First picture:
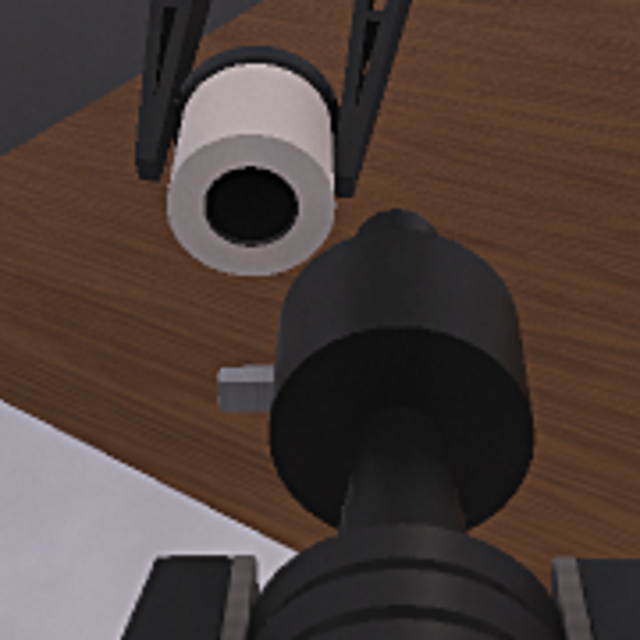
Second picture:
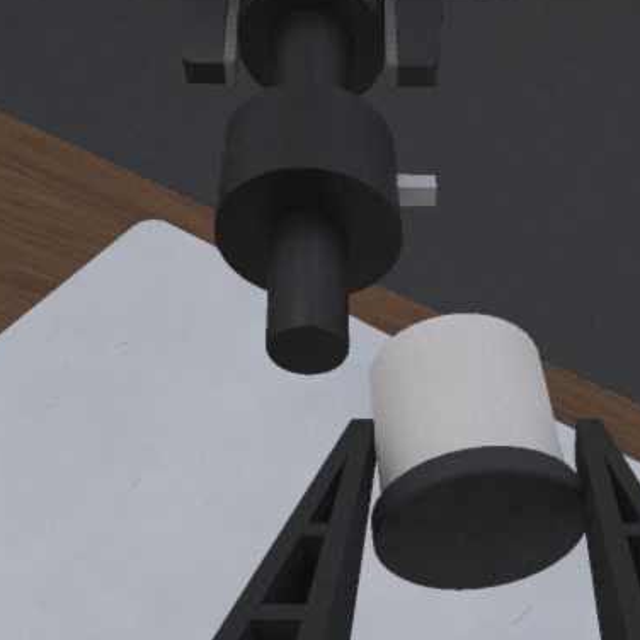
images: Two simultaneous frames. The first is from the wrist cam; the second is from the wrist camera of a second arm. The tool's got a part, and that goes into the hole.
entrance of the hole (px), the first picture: [251, 207]
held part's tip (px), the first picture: [396, 245]
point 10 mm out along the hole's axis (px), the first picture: [248, 249]
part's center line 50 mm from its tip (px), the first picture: [402, 517]
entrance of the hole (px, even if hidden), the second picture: [454, 375]
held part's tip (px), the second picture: [307, 351]
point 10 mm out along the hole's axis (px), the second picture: [445, 322]
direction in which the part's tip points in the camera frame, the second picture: [0.07, 0.86, -0.51]
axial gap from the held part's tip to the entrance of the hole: 7.9 mm
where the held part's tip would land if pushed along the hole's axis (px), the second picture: [310, 394]
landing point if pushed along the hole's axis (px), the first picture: [392, 213]
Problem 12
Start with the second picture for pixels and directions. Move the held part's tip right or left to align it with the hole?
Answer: right
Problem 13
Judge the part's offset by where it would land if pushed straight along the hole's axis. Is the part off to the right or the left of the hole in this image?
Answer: The left
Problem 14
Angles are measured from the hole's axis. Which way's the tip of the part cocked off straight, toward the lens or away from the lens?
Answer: Away
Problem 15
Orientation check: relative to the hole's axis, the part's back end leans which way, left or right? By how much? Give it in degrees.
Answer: right, 4.1 degrees
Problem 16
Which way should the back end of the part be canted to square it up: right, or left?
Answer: It should be canted left.
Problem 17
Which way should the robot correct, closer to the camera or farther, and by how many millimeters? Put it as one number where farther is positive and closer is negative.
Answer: -0.7 mm
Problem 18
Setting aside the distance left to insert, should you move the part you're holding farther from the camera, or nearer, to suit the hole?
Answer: Nearer
